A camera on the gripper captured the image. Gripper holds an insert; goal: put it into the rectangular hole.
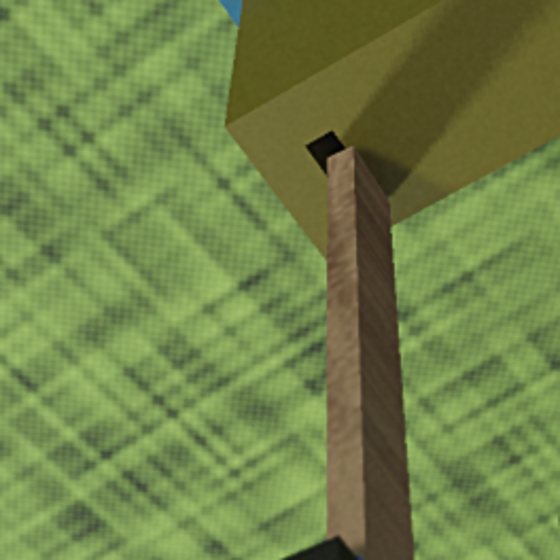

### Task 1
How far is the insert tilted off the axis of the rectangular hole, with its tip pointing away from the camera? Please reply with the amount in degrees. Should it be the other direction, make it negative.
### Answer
-2

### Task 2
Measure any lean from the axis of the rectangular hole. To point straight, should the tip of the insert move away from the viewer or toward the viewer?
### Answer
away

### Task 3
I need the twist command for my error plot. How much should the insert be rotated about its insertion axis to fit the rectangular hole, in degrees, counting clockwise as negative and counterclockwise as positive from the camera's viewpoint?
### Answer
3°

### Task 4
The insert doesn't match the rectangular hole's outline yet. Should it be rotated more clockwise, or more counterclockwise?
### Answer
It should be rotated more counterclockwise.

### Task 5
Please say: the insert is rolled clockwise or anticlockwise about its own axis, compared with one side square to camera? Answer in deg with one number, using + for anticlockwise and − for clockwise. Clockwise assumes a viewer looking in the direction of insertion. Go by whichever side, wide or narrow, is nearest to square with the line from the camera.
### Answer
27

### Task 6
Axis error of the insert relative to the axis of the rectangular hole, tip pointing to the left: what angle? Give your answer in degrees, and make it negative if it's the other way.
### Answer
0

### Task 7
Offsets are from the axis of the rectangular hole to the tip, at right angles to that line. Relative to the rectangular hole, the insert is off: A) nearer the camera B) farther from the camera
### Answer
B

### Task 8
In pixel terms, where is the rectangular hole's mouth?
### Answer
(339, 167)

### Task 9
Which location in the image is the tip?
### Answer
(358, 178)

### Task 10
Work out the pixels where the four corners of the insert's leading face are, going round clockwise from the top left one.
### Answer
(332, 157), (351, 148), (384, 198), (365, 207)

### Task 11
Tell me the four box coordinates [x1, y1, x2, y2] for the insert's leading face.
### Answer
[332, 148, 384, 207]

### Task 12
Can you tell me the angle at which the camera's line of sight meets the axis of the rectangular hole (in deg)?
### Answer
29

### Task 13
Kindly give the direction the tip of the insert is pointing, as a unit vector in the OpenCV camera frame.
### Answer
[-0.03, -0.51, 0.86]

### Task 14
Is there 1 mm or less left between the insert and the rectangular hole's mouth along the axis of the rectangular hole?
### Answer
yes

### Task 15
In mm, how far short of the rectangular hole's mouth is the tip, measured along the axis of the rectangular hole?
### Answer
0.3 mm

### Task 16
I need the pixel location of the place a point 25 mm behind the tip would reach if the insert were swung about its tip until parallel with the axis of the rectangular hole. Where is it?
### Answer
(364, 302)

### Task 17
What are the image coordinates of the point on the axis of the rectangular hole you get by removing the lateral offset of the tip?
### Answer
(340, 168)

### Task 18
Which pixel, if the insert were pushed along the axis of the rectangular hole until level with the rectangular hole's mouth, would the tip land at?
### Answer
(358, 177)

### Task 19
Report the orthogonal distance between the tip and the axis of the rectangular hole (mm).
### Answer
2.5
